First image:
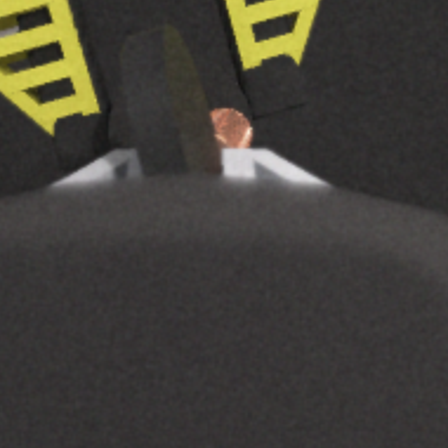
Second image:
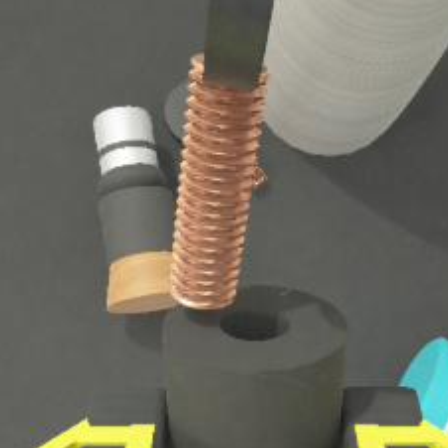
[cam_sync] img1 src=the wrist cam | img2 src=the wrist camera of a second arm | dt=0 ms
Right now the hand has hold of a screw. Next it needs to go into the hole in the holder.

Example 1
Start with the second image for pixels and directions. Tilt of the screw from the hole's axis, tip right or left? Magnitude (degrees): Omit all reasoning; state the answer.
Left, 8°
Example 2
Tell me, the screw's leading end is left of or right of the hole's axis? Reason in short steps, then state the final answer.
Tip at (201, 294), hole at (255, 324)
Gap along the axis ≈ 2.8 mm
Pushed straight in, it lands at (202, 316)
Its miss has a component of 52.5 px left
Scale that way ≈ 8.48 px/mm
Offset = 52.5 / 8.48 = 6.2 mm
=> Left
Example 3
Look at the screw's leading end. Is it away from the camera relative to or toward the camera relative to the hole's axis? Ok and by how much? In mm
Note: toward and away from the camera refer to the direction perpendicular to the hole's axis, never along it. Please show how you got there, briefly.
Tip at (201, 294), hole at (255, 324)
Gap along the axis ≈ 2.8 mm
Pushed straight in, it lands at (202, 316)
Its miss has a component of 8.3 px away from the camera
Scale that way ≈ 3.87 px/mm
Offset = 8.3 / 3.87 = 2.1 mm
=> Away, 2.1 mm
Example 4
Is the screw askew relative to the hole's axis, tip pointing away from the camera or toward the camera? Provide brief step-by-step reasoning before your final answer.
If it were straight, the screw would be seen about 65° from end-on
It's seen about 63° from end-on
Its rear end leans 65 - 63 = 2° toward the camera, so its tip points away from the camera
=> Away
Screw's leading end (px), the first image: (225, 134)
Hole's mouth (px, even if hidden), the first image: (180, 130)
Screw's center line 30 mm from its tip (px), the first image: (197, 169)
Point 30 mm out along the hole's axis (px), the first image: (180, 161)
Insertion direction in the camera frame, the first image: [-0.01, -0.17, 0.99]
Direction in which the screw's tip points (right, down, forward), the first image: [0.14, -0.18, 0.97]
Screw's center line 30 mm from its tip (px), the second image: (238, 2)
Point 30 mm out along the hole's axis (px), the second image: (257, 34)
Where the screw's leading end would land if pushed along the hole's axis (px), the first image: (224, 131)
